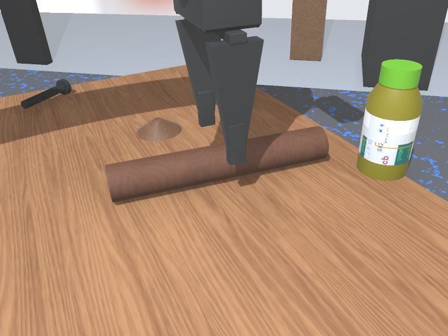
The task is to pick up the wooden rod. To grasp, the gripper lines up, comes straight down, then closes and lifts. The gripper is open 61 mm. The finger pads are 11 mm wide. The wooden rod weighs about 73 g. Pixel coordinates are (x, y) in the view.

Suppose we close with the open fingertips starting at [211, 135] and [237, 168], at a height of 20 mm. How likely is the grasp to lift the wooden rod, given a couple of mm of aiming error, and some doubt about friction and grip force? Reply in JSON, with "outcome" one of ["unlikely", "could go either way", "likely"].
{"outcome": "could go either way"}
